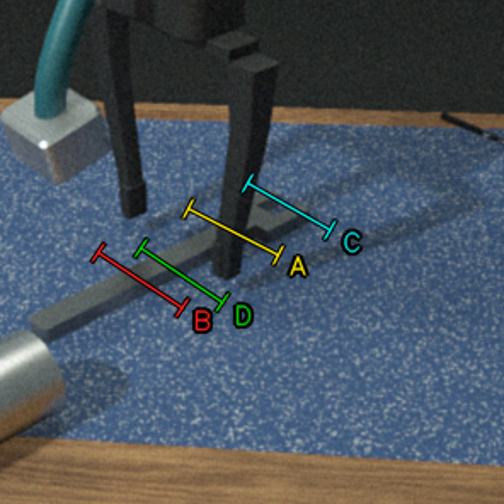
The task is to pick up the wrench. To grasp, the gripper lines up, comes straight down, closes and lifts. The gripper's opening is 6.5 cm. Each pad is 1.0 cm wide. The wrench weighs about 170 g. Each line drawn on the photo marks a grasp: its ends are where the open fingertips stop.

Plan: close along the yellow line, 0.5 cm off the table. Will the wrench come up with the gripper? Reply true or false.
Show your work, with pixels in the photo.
Open fingertips: [188, 208] and [278, 255]
Way in: clear.
The fingers overlap it by 0.3 cm from their tips.
Width at the pads: 1.3 cm
Once gripped, the pads press on it head-on.
Weight: about 170 g
Center of mass: [183, 257], 3.4 cm horizontally from the middle of where it's gripped
The pads can hold that.
Answer: true
